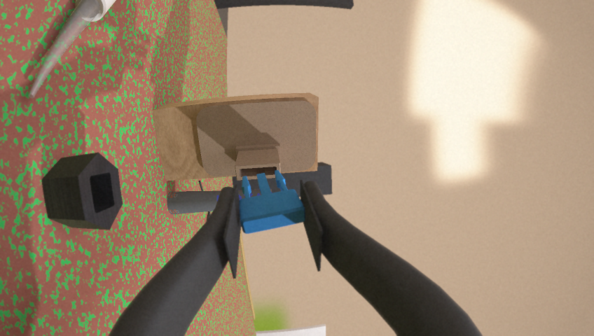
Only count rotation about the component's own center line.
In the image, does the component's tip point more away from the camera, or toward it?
Away
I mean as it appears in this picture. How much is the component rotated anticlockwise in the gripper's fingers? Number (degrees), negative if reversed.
4
